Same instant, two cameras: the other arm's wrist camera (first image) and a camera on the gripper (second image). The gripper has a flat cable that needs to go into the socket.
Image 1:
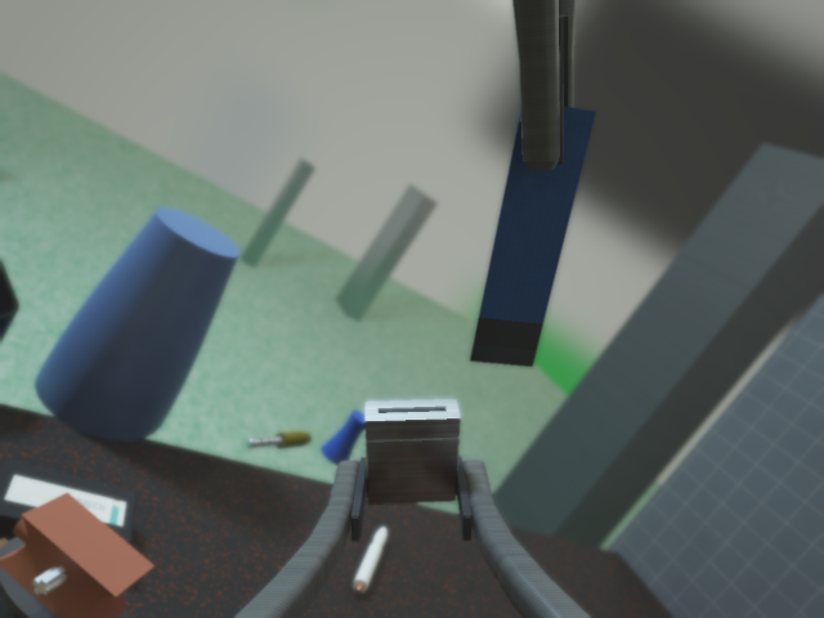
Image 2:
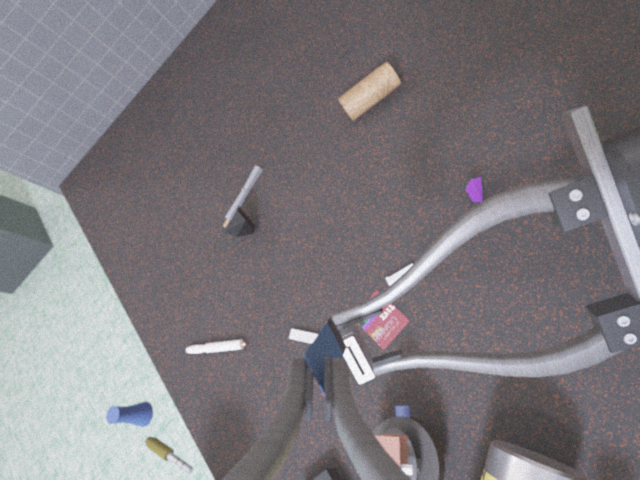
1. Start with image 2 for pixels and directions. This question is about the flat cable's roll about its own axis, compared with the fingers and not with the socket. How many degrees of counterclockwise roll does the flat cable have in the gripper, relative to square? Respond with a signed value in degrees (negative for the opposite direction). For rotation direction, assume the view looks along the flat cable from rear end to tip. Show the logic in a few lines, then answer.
Across its tip, its midline runs from (330, 317) to (346, 347)
Square in the fingers, that would run from (338, 315) to (338, 348)
So it's rolled about 29° counterclockwise
Answer: 29

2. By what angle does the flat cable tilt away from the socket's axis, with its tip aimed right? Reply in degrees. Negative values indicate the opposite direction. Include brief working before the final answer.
Tip at (338, 332)
50 mm back along its center line: (315, 373)
If it were straight, that would be at (334, 391)
The difference has a component of 19.1 px left
At about 3.38 px/mm, that's 19.1 / 3.38 = 5.7 mm
Its rear end leans asin(5.7 / 50) = 7° that way, so its tip points right
Answer: 7

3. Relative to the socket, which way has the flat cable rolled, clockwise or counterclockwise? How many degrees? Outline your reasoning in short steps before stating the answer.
Across its tip, its midline runs from (330, 317) to (346, 347)
Matched to the socket, that would run from (331, 316) to (346, 347)
So it's rolled about 1° counterclockwise
Answer: counterclockwise, 1°

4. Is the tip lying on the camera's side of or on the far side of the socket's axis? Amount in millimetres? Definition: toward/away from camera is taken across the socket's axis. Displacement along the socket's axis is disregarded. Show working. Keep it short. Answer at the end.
Image 2: tip at (338, 332), socket at (356, 360)
Image 1: tip at (501, 363), socket at (412, 409)
Let g be the gap along the axis, d the offset away from image 2's camera, and s the offset to the right in image 2
s ≈ -7.4 mm
In image 2 it looks -11.3 mm out along the axis: 0.4 g + 0.92 d + 0.04 s = -11.3
In image 1 it looks 9.7 mm out along the axis: 0.82 g + 0.23 d - 0.52 s = 9.7
Solving: g = 11.9 mm, d = -17.2 mm
Answer: camera's side, 17.2 mm

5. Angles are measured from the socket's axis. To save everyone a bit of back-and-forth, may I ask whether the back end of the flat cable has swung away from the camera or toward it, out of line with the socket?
Toward

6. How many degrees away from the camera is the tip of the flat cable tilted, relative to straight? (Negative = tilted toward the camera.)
6°
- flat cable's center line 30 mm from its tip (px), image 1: (532, 225)
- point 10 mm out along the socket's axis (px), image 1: (412, 370)
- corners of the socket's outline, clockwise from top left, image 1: (378, 408), (444, 407), (445, 410), (379, 412)
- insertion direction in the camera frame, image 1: [-0.01, 0.91, 0.42]
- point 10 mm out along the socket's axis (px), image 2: (356, 370)
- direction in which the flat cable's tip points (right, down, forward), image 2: [0.18, -0.05, 0.98]
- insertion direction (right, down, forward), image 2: [0.06, -0.15, 0.99]
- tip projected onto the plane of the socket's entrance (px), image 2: (339, 322)
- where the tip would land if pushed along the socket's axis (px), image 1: (497, 411)
